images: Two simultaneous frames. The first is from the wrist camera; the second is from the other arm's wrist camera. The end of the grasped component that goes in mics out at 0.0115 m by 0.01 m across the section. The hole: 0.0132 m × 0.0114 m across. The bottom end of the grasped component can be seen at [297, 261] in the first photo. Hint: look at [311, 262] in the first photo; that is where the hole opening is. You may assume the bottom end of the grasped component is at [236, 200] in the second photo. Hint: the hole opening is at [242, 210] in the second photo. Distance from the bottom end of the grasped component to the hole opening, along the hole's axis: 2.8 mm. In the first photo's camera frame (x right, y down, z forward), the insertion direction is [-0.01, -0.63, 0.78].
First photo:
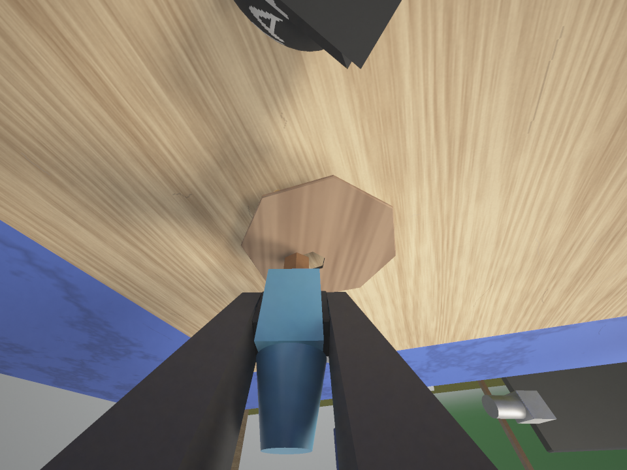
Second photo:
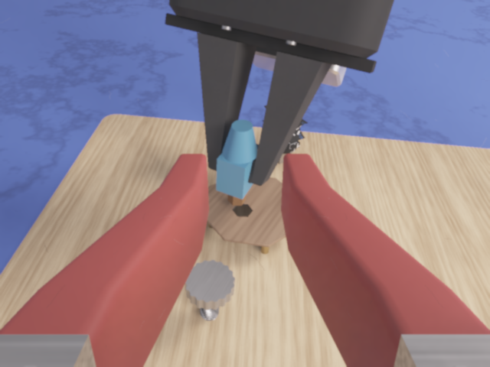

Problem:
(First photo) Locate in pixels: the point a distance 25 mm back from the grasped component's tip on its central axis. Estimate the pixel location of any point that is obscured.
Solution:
[294, 316]
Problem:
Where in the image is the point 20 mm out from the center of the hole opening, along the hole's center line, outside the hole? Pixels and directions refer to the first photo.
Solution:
[311, 301]
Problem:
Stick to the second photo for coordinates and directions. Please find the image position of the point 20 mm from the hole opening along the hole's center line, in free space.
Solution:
[244, 186]
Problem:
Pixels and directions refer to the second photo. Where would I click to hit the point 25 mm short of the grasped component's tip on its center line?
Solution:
[238, 169]
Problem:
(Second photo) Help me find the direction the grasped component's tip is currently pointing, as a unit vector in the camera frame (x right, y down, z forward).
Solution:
[-0.07, 0.75, 0.65]
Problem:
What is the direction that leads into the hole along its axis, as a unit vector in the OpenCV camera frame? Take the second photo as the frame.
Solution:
[-0.07, 0.75, 0.65]
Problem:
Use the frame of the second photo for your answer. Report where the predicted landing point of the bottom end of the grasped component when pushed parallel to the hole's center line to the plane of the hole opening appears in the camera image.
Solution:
[236, 203]
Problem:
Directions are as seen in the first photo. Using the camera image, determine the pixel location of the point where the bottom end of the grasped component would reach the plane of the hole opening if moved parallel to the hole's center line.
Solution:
[297, 256]
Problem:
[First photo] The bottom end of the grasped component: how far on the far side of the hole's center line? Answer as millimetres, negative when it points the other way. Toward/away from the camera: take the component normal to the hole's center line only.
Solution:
-3
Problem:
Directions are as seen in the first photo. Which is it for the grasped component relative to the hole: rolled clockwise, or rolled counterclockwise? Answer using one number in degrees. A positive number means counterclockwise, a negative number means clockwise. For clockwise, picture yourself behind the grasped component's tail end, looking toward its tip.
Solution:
+6
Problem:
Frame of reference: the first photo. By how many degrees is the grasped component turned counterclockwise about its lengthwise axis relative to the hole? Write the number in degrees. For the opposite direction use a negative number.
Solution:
+6
